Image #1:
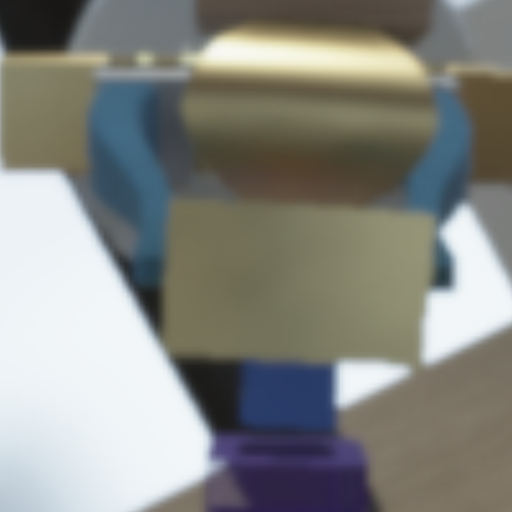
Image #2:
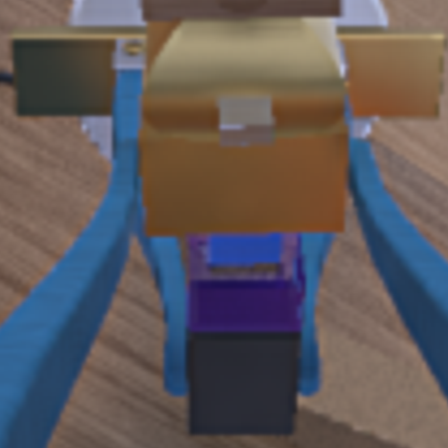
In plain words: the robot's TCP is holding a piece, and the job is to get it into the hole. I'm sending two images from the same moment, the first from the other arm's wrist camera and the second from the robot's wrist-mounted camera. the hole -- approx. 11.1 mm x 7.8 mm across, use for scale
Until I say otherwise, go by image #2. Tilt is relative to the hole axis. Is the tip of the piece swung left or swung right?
It's swung right.
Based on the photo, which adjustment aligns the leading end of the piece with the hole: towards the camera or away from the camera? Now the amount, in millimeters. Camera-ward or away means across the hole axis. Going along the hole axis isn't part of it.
1.3 mm away
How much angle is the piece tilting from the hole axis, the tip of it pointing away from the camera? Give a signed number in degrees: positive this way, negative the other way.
+3
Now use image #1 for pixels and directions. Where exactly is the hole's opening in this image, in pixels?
(285, 450)
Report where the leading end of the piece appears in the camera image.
(287, 423)
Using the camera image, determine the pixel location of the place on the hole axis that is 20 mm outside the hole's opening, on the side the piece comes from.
(290, 274)
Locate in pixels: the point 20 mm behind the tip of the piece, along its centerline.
(297, 248)
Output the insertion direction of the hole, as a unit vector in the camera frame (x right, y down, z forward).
[-0.02, 0.95, 0.32]
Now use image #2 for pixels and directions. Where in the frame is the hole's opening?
(245, 258)
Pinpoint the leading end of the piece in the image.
(244, 248)
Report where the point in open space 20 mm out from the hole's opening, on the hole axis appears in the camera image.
(248, 149)
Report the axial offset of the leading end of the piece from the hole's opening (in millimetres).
2.8
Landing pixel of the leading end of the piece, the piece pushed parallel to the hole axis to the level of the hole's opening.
(244, 263)
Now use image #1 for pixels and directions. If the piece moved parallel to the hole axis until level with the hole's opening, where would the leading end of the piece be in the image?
(286, 447)
